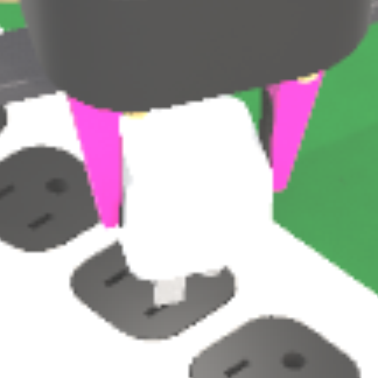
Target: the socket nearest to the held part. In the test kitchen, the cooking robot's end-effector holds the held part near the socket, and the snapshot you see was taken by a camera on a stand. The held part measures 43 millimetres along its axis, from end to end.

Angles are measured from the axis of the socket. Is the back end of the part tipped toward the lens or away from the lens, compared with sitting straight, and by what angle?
Toward the lens, 9°
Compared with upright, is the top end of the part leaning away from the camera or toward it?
toward
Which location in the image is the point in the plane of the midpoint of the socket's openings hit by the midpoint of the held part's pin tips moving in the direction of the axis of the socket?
x=182, y=289
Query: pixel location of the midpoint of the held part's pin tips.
x=184, y=275
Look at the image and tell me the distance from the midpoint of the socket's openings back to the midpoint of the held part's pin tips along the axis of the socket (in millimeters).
4 mm
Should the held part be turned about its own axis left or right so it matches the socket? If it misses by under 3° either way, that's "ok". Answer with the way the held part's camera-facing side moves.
right
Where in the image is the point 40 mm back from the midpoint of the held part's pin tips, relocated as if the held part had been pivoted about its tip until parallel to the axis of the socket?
x=200, y=137
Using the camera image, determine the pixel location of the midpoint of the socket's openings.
x=153, y=282
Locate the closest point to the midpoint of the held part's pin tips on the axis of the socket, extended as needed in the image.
x=154, y=268
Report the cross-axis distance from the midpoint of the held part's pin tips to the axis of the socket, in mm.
7 mm
